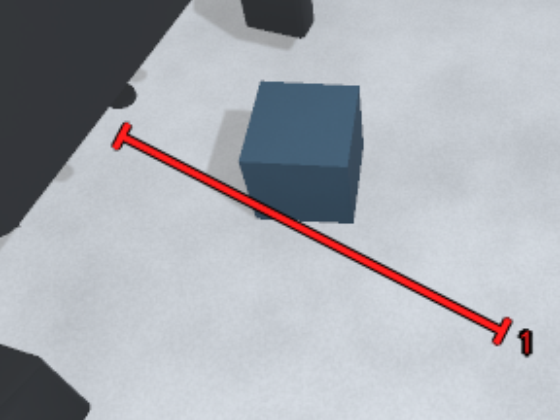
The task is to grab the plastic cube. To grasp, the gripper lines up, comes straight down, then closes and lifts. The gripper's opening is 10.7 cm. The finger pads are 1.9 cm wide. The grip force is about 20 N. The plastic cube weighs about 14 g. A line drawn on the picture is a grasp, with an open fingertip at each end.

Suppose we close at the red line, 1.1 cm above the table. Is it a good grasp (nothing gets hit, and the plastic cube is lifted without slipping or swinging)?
No
